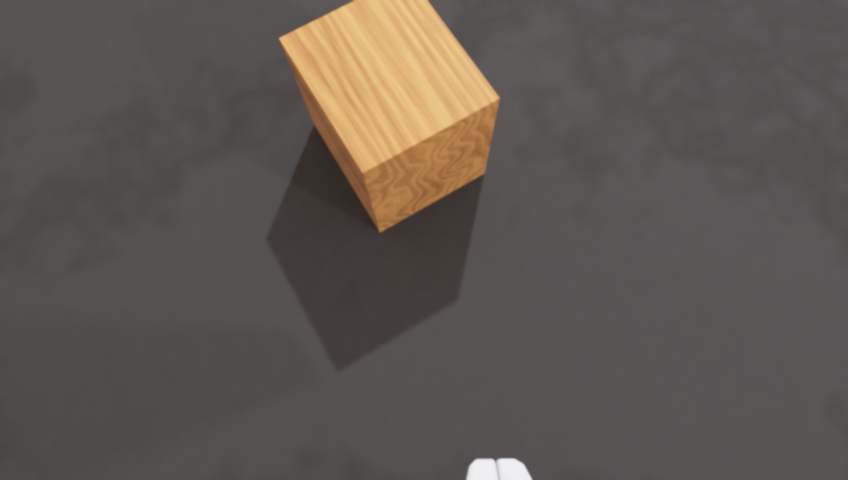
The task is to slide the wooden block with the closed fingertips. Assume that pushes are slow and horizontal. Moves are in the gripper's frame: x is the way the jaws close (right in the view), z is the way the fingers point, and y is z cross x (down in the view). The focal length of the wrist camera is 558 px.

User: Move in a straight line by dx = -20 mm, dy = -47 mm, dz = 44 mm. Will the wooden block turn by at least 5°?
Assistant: Yes.

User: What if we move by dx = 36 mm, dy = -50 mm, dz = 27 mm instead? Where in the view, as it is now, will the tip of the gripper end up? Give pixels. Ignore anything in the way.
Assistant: [700, 135]

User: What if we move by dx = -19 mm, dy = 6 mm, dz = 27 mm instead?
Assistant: [394, 391]

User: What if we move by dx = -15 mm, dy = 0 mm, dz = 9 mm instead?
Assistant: [409, 436]
